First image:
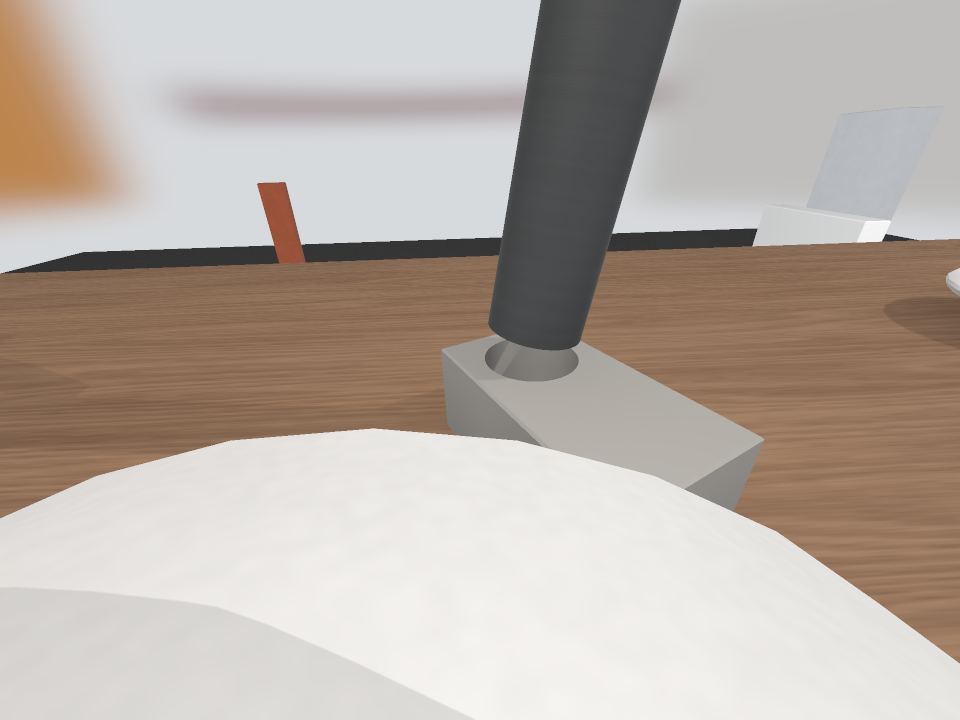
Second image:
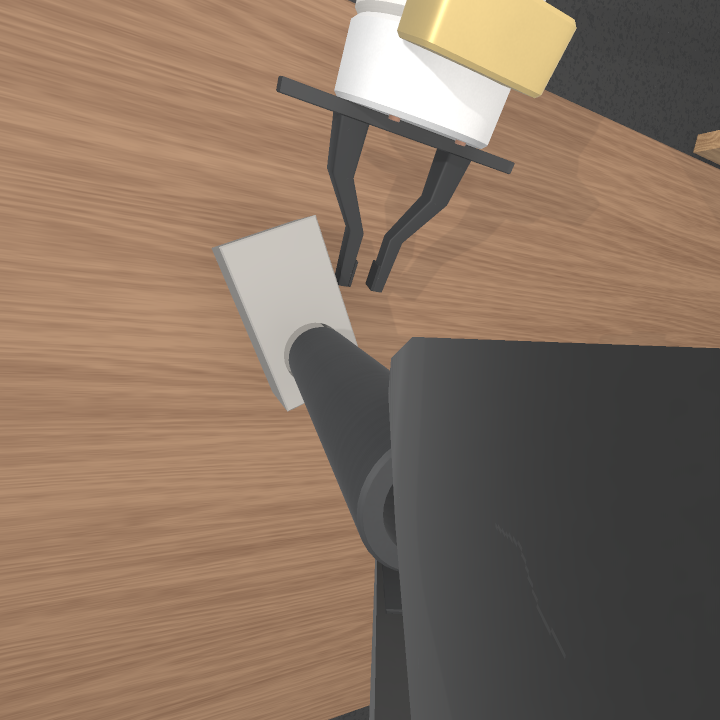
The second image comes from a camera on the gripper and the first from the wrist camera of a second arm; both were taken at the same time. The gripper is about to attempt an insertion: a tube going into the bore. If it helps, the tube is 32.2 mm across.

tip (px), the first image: [534, 328]
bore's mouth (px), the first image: [531, 357]
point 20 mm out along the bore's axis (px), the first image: [533, 304]
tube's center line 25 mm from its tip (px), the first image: [550, 256]
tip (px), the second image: [320, 358]
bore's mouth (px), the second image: [314, 353]
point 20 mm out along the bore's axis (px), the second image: [327, 362]
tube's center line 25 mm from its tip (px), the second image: [329, 370]
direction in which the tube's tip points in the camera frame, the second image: [-0.26, -0.22, 0.94]
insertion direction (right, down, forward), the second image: [-0.41, -0.23, 0.88]
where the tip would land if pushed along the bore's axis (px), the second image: [313, 353]
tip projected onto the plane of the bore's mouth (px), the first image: [532, 356]
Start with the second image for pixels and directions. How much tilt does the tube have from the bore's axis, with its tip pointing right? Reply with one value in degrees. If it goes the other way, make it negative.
9
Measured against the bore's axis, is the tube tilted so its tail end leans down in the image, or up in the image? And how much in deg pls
up, 1 deg
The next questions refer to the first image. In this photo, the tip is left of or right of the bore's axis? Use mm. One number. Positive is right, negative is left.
1
